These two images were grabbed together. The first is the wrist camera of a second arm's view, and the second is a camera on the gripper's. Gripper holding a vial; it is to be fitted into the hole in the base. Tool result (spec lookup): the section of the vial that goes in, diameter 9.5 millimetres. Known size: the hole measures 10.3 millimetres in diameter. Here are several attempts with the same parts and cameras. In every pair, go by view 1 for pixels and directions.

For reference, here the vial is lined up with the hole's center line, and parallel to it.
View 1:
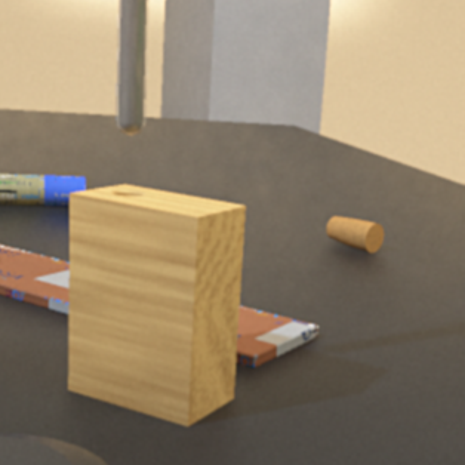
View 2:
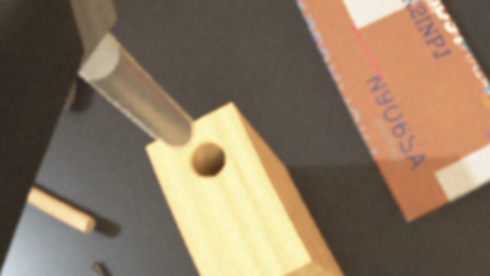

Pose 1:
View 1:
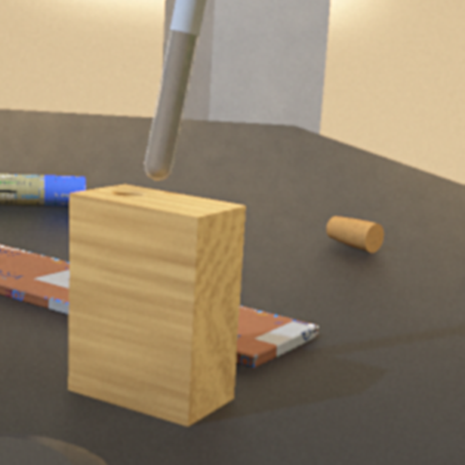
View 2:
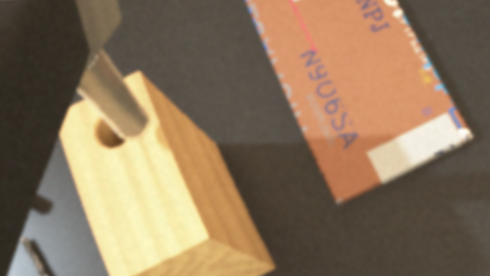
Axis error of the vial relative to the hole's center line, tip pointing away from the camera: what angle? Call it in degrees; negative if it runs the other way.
-3.3

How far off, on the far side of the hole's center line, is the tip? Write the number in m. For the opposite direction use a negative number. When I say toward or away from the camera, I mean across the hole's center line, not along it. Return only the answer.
0.003

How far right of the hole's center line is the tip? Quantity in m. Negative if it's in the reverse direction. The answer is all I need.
0.009

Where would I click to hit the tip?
(155, 179)

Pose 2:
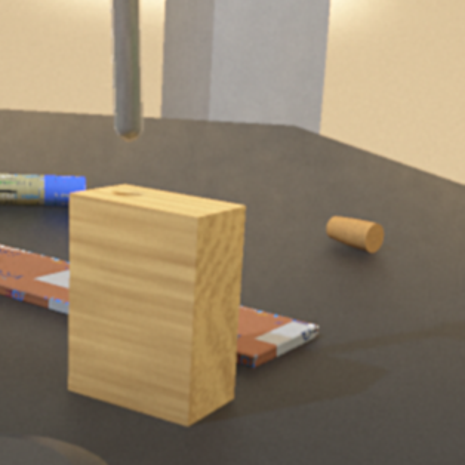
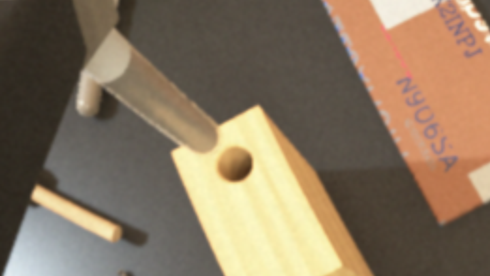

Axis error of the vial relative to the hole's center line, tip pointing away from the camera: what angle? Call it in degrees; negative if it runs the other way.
0.6

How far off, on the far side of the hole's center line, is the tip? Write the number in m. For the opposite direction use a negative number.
0.000

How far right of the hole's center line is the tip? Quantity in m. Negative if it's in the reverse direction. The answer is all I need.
0.000

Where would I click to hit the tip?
(129, 141)

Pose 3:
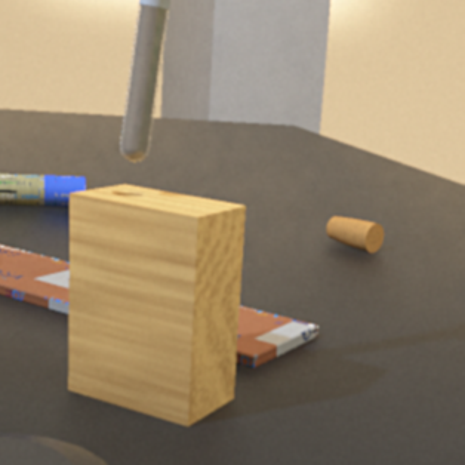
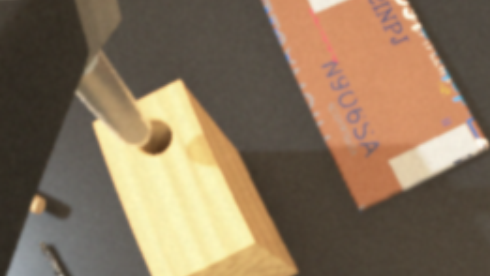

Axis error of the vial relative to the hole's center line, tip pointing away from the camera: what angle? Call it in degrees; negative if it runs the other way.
-2.6

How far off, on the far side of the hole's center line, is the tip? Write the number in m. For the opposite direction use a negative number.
-0.003

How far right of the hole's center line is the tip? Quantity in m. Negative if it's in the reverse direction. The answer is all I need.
0.001

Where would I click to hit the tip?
(132, 161)

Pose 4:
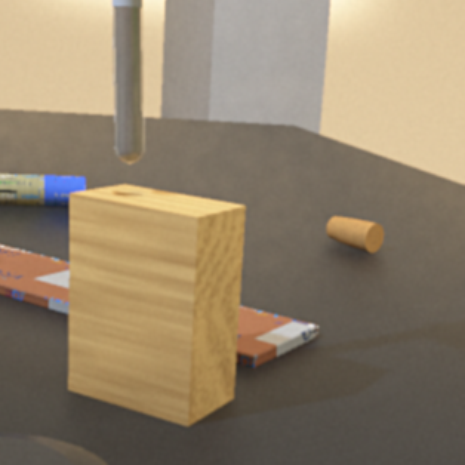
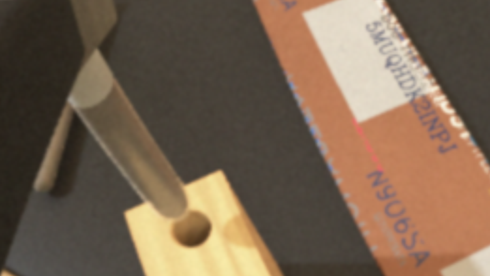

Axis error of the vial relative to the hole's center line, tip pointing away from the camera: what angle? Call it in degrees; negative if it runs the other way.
-0.8

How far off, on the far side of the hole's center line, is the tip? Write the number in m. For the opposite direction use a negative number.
0.000

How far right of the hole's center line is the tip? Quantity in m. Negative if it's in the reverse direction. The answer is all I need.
0.000

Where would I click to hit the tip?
(129, 162)
